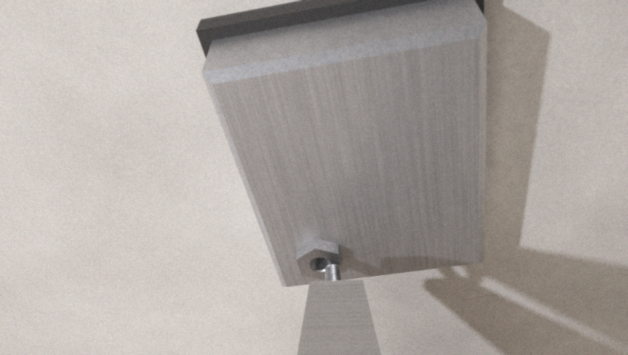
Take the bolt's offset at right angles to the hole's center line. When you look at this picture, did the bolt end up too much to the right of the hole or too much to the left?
right
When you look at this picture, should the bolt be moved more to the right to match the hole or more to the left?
left
